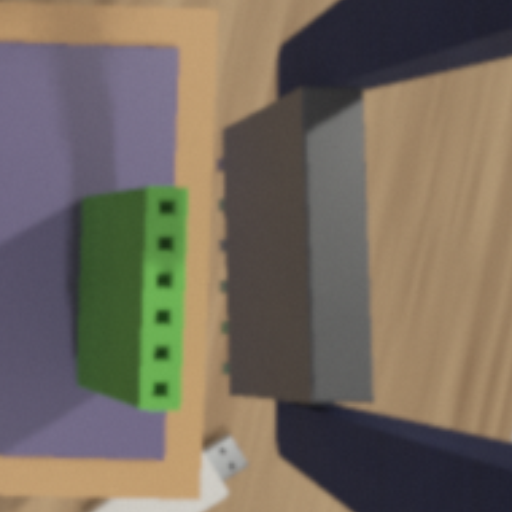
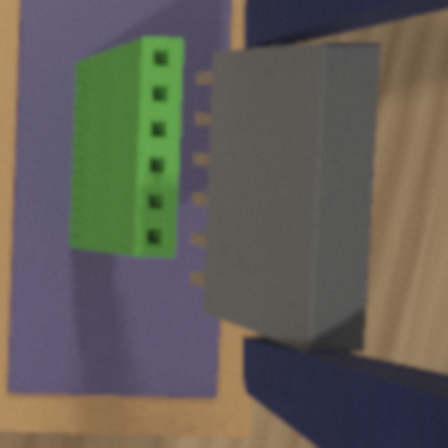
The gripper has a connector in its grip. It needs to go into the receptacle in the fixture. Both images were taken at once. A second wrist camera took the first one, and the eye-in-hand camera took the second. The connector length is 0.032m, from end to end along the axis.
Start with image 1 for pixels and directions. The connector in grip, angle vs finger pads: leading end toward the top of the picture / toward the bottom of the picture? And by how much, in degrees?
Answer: Down, 5 degrees
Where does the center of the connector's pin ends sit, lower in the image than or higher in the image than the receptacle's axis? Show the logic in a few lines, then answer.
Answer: Leading end at (225, 266), receptacle at (164, 298)
Gap along the axis ≈ 17.6 mm
Pushed straight in, it lands at (174, 265)
Its miss has a component of 33.9 px toward the top of the picture
Scale that way ≈ 7.19 px/mm
Offset = 33.9 / 7.19 = 4.7 mm
Answer: Higher
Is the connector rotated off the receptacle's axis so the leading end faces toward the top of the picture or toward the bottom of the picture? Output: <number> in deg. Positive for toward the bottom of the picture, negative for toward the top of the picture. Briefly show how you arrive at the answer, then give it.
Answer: Leading end at (225, 266)
30 mm back along its center line: (329, 245)
If it were straight, that would be at (346, 269)
The difference has a component of 23.0 px toward the top of the picture
At about 9.94 px/mm, that's 23.0 / 9.94 = 2.3 mm
Its back end leans asin(2.3 / 30) = 4° that way, so its leading end points toward the bottom of the picture
Answer: 4
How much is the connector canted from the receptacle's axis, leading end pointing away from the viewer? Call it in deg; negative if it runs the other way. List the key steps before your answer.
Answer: If it were straight, the connector would be seen about 22° from end-on
It's seen about 19° from end-on
Its back end leans 22 - 19 = 3° toward the viewer, so its leading end points away from the viewer
Answer: 3
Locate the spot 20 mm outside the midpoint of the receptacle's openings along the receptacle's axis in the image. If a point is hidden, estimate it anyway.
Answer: (221, 304)
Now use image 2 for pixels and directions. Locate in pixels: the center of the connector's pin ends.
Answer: (198, 178)
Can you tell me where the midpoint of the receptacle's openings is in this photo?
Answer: (158, 147)
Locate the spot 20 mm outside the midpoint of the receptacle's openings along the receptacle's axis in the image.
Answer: (218, 141)
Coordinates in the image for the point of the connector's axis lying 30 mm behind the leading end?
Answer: (333, 197)
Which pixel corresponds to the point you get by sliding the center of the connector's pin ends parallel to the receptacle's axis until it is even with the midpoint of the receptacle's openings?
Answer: (148, 180)
